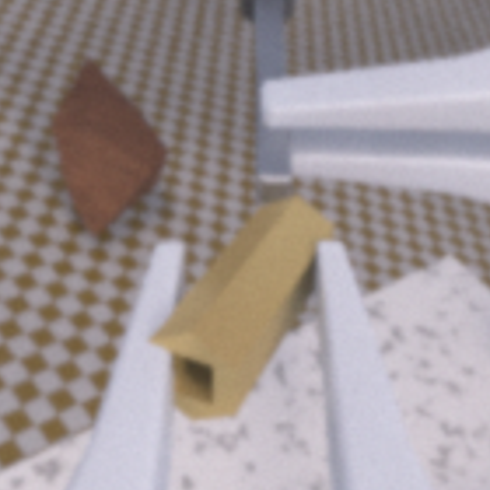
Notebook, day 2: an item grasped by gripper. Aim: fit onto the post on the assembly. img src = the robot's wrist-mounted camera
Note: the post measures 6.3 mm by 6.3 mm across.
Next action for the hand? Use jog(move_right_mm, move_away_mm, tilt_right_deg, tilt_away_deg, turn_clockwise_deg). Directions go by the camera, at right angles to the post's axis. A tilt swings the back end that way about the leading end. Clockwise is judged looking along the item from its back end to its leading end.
jog(-3.4, -0.6, 23, 9, 2)
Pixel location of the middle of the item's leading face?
[296, 233]
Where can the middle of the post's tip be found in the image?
[274, 192]
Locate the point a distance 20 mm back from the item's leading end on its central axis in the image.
[247, 300]
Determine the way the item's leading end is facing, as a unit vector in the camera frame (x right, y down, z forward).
[0.42, -0.39, 0.82]
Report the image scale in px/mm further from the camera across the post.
4.5
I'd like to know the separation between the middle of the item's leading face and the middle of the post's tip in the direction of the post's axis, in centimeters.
1.07
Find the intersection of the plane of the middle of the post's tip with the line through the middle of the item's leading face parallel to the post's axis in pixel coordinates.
[293, 194]
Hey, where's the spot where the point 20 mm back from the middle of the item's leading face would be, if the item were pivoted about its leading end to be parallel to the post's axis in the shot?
[301, 321]
